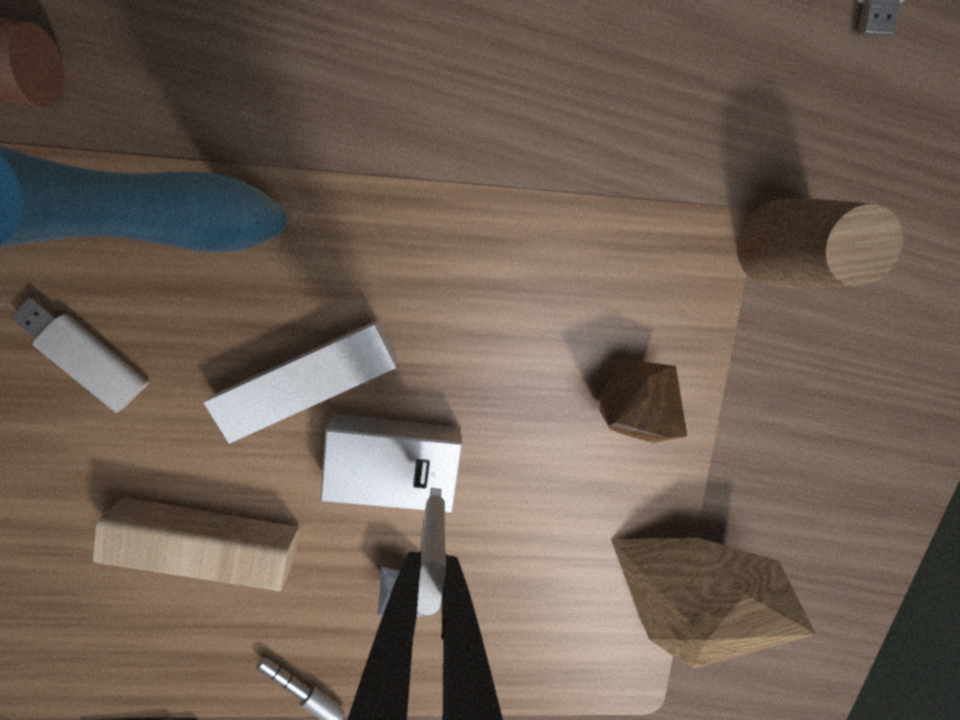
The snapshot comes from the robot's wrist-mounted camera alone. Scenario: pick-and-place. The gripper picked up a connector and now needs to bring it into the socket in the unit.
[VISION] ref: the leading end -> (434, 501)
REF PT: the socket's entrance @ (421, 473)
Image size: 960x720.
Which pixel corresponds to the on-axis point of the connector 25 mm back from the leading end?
(432, 536)
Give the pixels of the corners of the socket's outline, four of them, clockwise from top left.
(417, 460), (428, 461), (425, 487), (414, 486)
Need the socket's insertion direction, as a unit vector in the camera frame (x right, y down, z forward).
[-0.08, -0.24, 0.97]
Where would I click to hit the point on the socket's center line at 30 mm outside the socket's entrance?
(418, 510)
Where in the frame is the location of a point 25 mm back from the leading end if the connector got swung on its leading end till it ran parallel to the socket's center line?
(433, 536)
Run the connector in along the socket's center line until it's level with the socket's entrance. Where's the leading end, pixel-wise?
(434, 482)
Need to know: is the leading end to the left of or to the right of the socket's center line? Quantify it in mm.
Right, 5.6 mm
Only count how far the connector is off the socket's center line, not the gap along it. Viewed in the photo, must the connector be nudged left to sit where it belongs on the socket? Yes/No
Yes
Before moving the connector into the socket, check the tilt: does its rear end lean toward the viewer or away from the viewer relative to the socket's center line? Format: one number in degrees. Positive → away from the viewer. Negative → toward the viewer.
0
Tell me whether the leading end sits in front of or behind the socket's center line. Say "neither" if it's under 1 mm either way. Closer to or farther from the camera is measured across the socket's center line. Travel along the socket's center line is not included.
Behind
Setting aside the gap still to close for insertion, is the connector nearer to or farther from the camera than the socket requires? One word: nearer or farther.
farther
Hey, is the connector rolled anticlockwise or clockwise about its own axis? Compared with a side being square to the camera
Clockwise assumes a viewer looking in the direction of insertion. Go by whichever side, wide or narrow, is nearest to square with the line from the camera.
Clockwise
